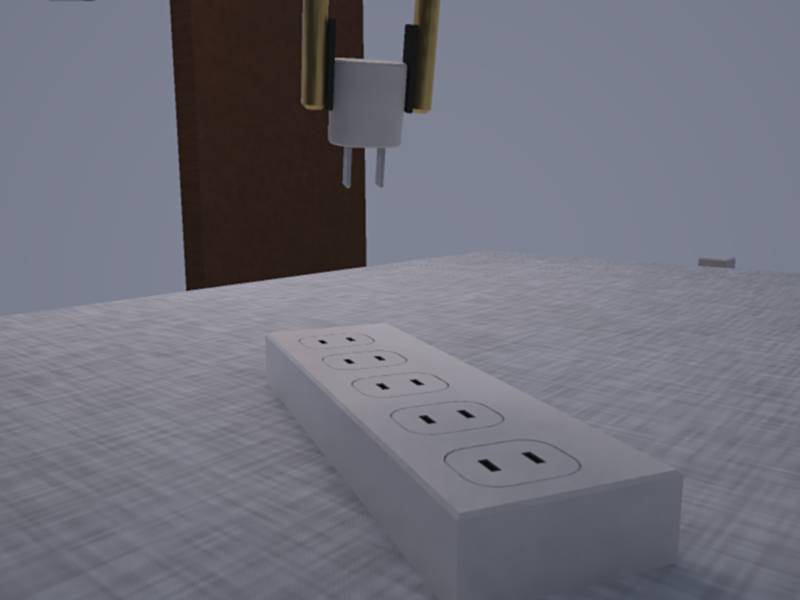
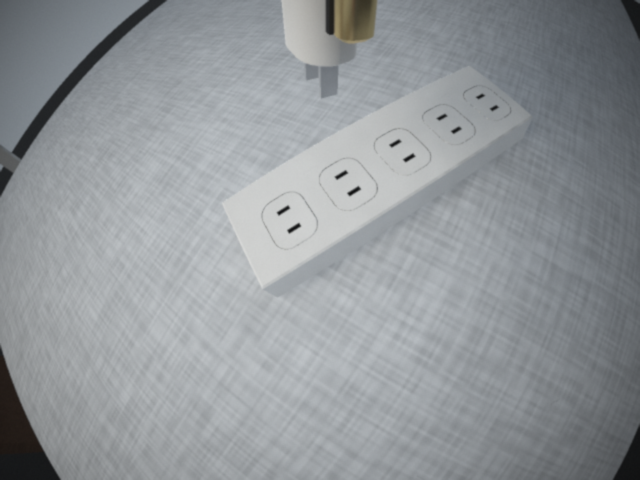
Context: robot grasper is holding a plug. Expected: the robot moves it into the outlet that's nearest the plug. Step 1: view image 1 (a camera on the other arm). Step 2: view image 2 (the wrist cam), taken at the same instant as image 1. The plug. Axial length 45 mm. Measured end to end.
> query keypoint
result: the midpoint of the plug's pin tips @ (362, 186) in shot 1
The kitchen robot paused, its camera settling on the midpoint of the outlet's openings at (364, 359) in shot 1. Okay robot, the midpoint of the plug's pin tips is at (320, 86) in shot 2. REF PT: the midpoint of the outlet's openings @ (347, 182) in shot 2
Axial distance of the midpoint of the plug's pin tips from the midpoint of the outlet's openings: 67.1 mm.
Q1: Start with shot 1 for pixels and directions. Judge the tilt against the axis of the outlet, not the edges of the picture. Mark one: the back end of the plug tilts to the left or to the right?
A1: right

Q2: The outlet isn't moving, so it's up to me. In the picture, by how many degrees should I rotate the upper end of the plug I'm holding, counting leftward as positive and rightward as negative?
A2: 3.7°

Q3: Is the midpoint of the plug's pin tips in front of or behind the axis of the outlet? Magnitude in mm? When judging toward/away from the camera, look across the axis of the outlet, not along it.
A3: 0.9 mm behind

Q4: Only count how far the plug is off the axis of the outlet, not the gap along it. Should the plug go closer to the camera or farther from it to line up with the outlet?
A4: Closer

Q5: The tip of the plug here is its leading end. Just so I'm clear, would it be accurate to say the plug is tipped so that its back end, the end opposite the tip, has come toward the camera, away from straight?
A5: Yes

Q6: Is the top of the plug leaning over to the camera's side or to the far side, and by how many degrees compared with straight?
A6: To the camera's side, 12.1 degrees.

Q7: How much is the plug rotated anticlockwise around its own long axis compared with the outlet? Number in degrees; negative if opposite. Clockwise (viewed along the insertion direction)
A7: -5.2

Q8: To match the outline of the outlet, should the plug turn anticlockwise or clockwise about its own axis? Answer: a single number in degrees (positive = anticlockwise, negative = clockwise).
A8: 5.2
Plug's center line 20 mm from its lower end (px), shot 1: (365, 132)
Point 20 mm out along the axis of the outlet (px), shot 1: (363, 309)
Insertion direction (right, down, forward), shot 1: [0.00, 0.99, 0.17]
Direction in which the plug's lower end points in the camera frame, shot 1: [-0.07, 0.93, 0.37]
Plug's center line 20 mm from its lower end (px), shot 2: (319, 37)
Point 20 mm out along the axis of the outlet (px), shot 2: (342, 161)
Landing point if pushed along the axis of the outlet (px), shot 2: (345, 182)
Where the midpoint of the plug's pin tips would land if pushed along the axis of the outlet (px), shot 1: (365, 359)

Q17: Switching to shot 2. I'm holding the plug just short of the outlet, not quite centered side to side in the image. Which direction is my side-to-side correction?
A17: Rightward.
